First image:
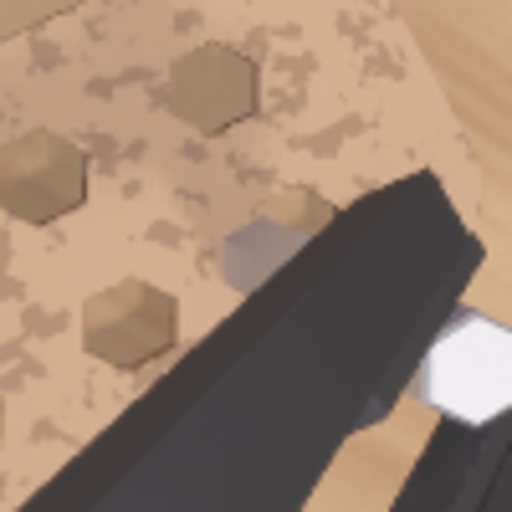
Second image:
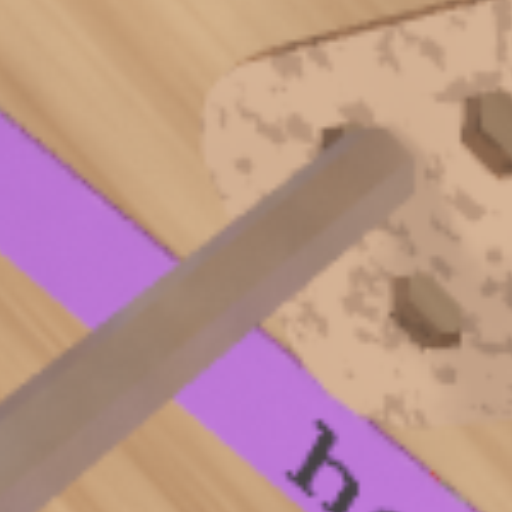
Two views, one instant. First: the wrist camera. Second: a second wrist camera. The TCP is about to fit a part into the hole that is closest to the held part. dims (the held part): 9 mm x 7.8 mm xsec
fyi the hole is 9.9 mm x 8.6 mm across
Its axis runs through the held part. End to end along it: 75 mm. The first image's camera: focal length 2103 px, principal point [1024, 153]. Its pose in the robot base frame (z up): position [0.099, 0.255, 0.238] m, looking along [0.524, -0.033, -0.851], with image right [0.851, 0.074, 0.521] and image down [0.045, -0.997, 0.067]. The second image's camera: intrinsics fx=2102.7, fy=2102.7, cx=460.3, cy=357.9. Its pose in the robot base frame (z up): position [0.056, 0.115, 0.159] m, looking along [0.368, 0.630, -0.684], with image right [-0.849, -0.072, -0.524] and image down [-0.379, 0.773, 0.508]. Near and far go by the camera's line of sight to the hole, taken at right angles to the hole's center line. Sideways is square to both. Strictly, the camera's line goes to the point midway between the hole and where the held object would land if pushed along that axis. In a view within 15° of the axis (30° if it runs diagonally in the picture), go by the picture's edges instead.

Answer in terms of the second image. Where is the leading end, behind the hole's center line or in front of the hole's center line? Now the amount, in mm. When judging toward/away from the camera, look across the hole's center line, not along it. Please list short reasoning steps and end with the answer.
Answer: The second image: leading end at [383, 161], hole at [356, 165]
The first image: leading end at [260, 258], hole at [298, 231]
Let g be the gap along the axis, d the offset away from the second image's camera, and s the offset downward in the second image
s ≈ 1.4 mm
In the second image it looks -2.3 mm out along the axis: 0.71 g + 0.7 d = -2.3
In the first image it looks 4.0 mm across the axis (down is positive): -0.96 d - 0.27 s = 4.0
Solving: g = 1.3 mm, d = -4.6 mm
Answer: 4.6 mm in front
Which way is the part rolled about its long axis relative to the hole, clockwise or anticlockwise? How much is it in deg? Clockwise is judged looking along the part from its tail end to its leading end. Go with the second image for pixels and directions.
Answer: 2° anticlockwise
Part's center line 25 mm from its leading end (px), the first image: [316, 287]
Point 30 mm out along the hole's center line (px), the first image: [371, 263]
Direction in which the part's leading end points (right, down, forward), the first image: [-0.52, -0.07, 0.85]
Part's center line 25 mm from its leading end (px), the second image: [231, 284]
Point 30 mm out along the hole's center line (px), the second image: [171, 312]
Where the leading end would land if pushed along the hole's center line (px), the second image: [390, 155]
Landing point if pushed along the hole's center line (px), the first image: [257, 257]
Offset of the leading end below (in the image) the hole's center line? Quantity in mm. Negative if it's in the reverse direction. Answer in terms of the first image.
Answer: 2.4
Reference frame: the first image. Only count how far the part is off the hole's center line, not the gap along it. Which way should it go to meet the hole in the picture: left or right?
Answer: Right
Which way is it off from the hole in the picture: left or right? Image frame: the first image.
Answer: Left
